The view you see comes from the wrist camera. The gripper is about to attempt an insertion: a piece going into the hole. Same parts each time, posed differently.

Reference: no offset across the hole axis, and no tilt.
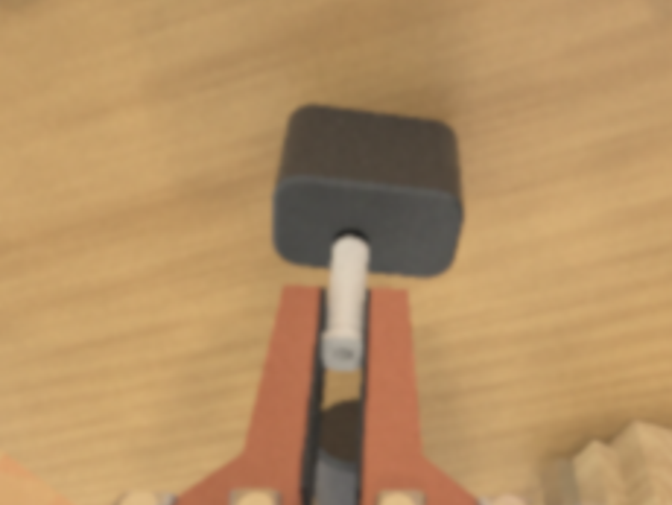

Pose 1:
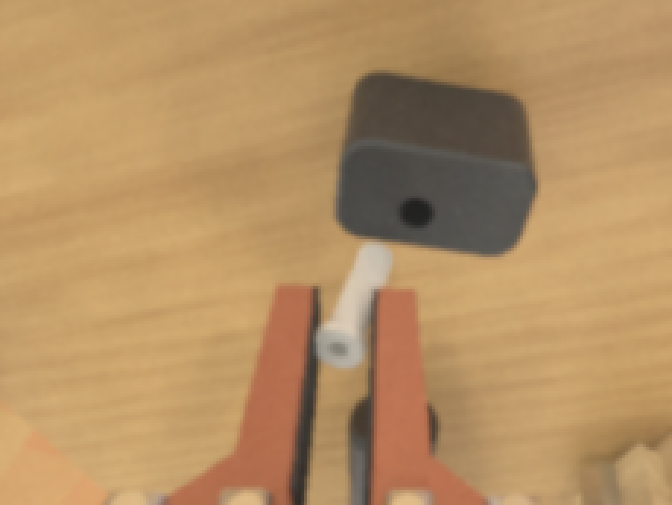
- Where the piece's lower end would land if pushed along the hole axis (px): [377, 249]

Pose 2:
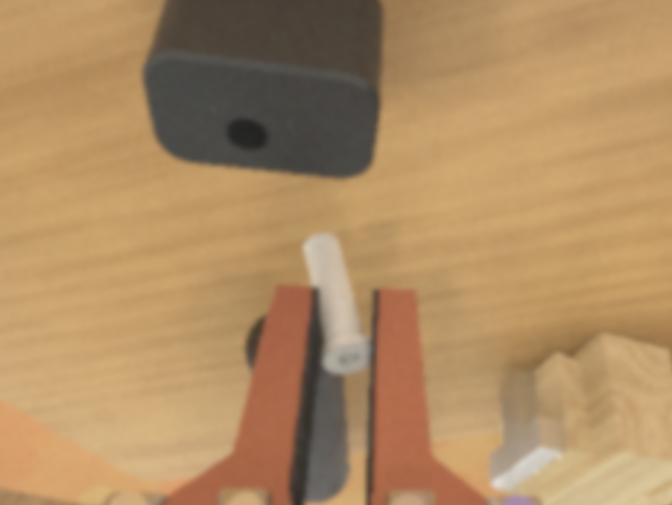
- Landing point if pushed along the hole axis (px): [322, 233]

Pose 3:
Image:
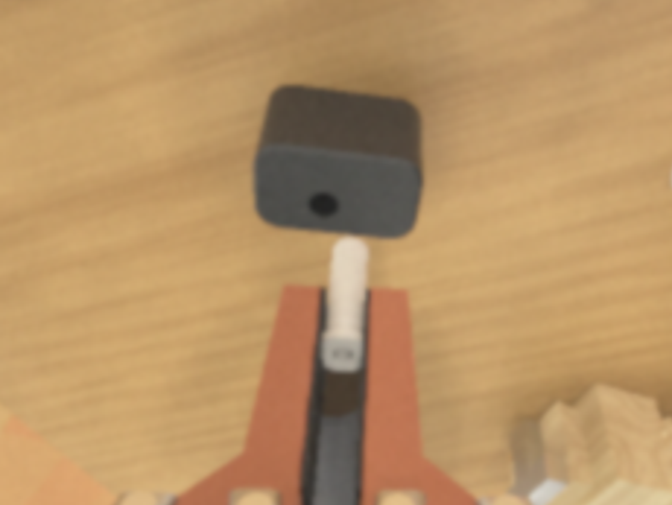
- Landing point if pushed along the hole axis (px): [356, 179]

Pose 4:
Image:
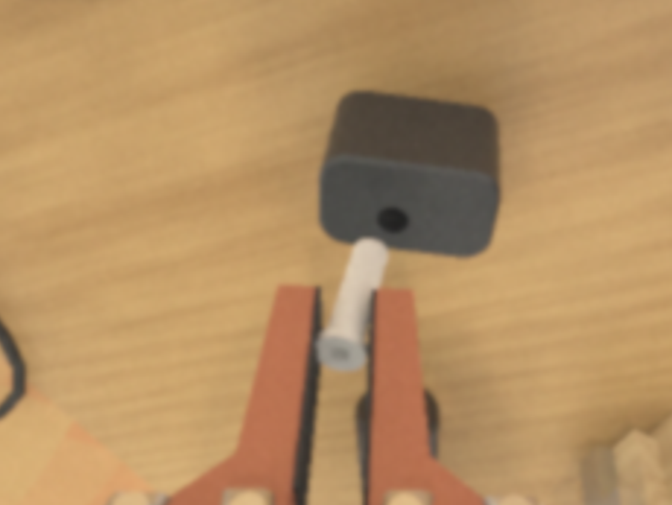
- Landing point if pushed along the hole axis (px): [376, 214]
